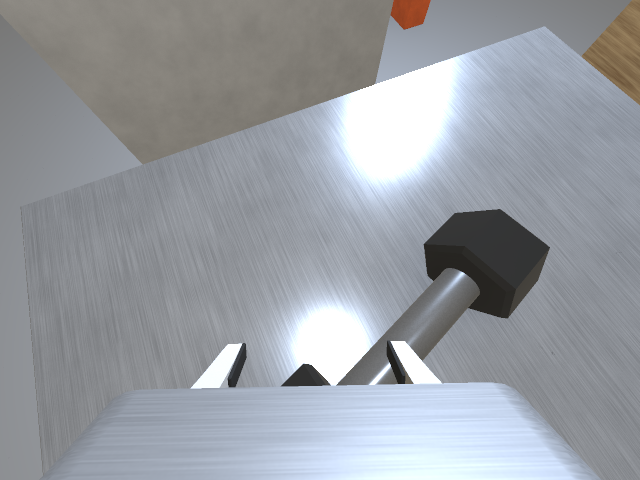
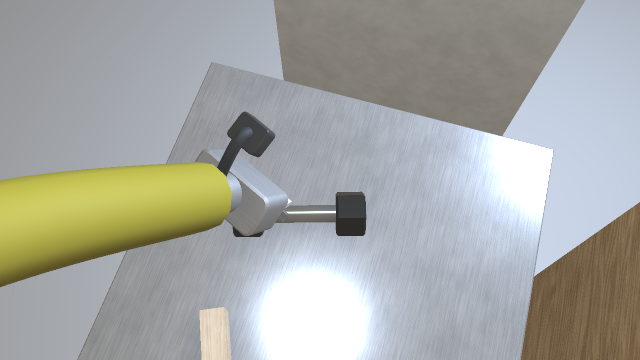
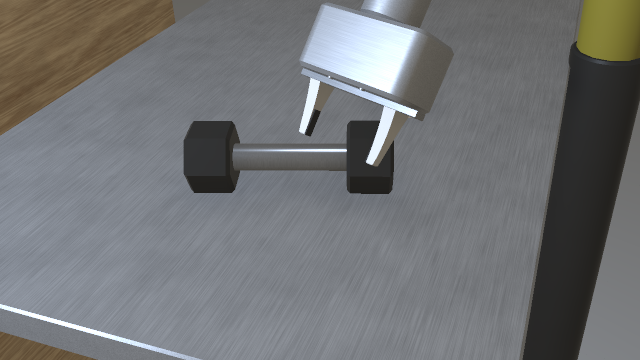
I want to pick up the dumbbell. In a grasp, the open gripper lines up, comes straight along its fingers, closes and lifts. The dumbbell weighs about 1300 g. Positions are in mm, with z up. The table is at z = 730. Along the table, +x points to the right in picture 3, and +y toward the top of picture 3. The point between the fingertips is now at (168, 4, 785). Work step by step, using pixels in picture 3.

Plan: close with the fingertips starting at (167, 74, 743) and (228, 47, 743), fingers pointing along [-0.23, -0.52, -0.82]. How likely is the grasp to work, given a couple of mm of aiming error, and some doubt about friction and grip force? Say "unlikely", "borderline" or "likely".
Open fingertips: (334, 150) and (402, 163)
Their height above the table: 13 mm
Way in: clear.
The fingers overlap it by 23 mm from their tips.
They meet a corner or a slope.
That's too steep for friction to hold.
Answer: unlikely
